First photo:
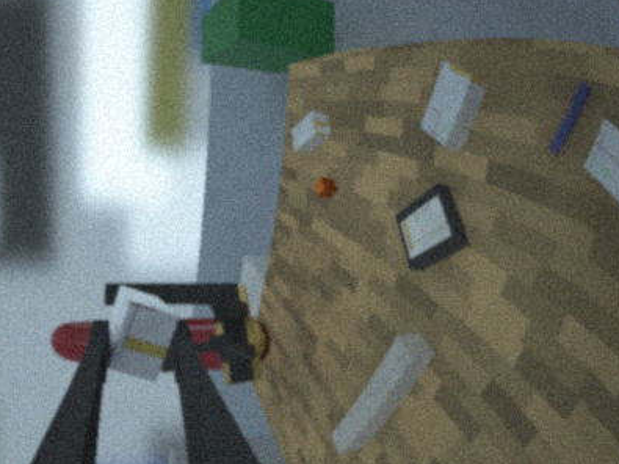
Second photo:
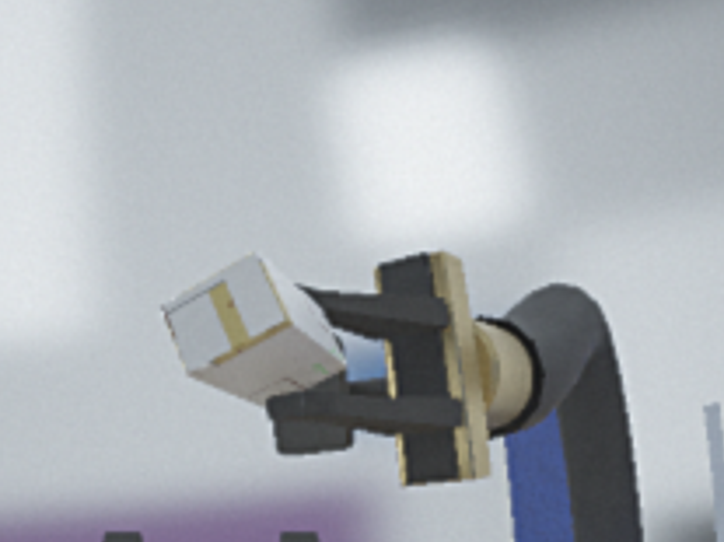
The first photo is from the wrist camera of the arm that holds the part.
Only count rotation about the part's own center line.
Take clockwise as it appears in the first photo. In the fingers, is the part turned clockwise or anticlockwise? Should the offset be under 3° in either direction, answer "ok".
Clockwise

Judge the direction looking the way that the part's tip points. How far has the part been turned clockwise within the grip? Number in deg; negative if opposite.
18.9

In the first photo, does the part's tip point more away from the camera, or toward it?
Away

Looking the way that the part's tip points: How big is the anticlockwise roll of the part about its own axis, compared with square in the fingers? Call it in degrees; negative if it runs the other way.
-18.9
